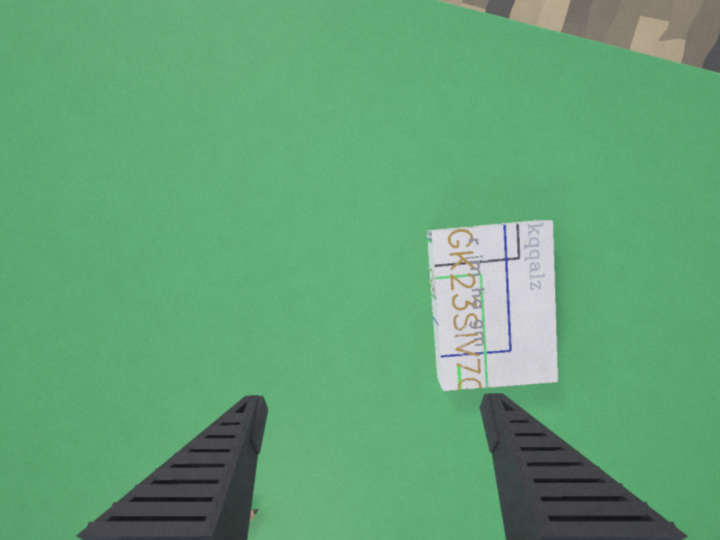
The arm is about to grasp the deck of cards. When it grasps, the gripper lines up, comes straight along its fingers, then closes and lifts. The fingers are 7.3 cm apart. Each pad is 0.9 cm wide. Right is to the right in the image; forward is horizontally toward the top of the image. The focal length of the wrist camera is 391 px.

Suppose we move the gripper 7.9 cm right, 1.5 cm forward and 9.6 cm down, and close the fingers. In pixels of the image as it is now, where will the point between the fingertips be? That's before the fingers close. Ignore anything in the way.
(510, 301)

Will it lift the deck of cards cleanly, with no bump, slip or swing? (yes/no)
no
